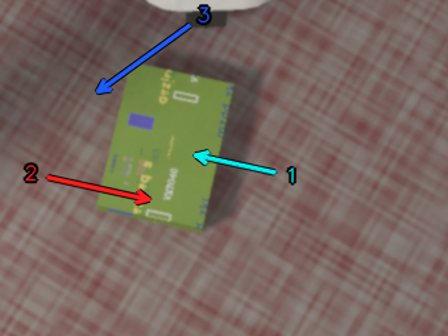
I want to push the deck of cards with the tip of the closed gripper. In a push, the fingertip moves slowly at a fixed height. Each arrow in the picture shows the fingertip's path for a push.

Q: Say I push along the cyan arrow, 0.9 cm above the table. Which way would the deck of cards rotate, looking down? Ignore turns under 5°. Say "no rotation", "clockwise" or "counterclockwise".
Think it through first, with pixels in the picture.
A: The push goes from (274, 172) to (196, 155).
In the picture, it goes mostly left.
The center of mass is at (166, 147).
The push's line passes through the center of mass.
Pushing left, through the center of mass, slides it with almost no turn.
Answer: no rotation
